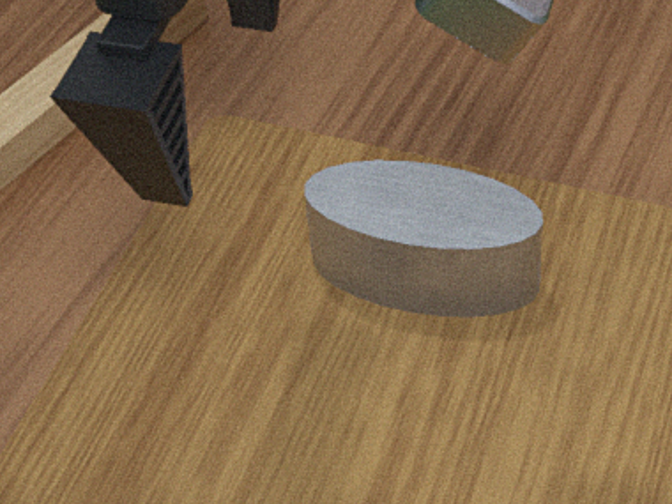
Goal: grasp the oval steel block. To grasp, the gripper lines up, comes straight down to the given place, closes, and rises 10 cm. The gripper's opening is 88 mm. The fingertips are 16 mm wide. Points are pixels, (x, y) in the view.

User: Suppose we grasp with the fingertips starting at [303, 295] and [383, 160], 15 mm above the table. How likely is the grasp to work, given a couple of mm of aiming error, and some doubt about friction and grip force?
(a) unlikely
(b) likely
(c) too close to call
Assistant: a
